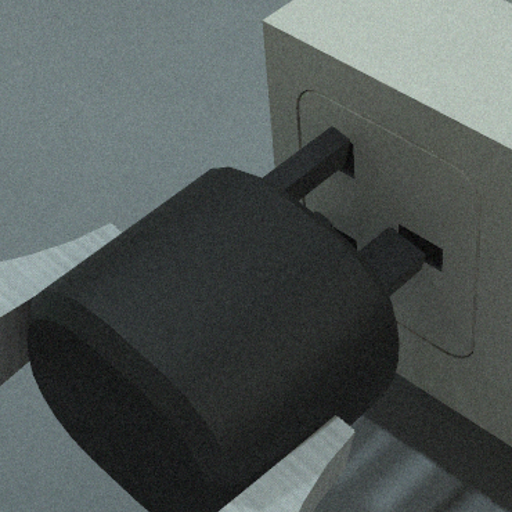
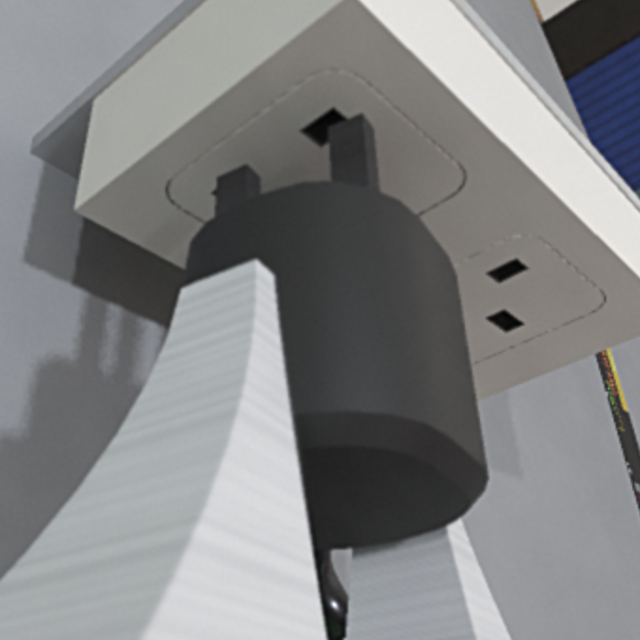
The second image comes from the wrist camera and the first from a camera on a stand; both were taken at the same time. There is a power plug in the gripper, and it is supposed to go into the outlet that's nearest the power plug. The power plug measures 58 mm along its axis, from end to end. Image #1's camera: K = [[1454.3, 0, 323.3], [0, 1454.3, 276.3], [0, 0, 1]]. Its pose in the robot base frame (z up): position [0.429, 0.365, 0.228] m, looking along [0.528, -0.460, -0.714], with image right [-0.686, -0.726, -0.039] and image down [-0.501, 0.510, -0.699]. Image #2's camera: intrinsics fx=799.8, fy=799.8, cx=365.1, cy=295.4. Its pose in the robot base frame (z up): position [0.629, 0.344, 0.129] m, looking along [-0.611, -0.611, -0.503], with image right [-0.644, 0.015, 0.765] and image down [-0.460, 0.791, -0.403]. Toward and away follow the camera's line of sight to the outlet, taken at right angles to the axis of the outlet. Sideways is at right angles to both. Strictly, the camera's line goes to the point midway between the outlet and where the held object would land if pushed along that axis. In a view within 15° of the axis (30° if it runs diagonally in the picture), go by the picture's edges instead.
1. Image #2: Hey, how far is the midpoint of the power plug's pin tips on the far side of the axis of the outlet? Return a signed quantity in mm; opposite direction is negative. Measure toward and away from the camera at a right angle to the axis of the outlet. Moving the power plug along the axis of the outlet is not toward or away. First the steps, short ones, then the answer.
Image #2: tip at (321, 183), outlet at (317, 187)
Image #1: tip at (373, 219), outlet at (386, 228)
Let g be the gap along the axis, d the offset away from image #2's camera, and s the offset to the right in image #2
s ≈ 0.8 mm
In image #2 it looks -0.5 mm out along the axis: 0.74 g + 0.67 d = -0.5
In image #1 it looks -2.4 mm across the axis (down is positive): 0.99 d + 0.12 s = -2.4
Solving: g = 1.6 mm, d = -2.5 mm
=> -2.5
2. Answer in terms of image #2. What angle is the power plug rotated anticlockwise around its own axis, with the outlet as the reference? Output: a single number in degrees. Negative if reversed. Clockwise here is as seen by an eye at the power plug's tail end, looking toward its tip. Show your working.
Across its tip, its midline runs from (254, 211) to (393, 154)
Matched to the outlet, that would run from (265, 220) to (384, 143)
So it's rolled about 12° clockwise
=> -12
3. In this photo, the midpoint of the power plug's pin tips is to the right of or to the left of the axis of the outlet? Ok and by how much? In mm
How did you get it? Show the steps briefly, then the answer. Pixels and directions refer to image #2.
Tip at (321, 183), outlet at (317, 187)
Gap along the axis ≈ 1.6 mm
Pushed straight in, it lands at (321, 177)
Its miss has a component of 4.7 px to the right
Scale that way ≈ 5.61 px/mm
Offset = 4.7 / 5.61 = 0.8 mm
=> Right, 0.8 mm
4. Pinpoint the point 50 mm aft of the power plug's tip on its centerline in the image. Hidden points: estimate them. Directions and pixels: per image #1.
(156, 395)
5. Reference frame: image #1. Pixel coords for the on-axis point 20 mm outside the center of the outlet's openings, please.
(305, 293)
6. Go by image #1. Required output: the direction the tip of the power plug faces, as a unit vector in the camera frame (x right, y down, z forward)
[0.67, -0.55, 0.50]
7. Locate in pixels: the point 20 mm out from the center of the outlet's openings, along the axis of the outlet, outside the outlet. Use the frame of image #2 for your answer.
(321, 277)
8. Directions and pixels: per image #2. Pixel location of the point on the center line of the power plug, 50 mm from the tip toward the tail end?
(334, 448)
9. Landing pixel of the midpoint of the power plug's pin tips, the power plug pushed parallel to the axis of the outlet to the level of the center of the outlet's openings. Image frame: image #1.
(379, 214)
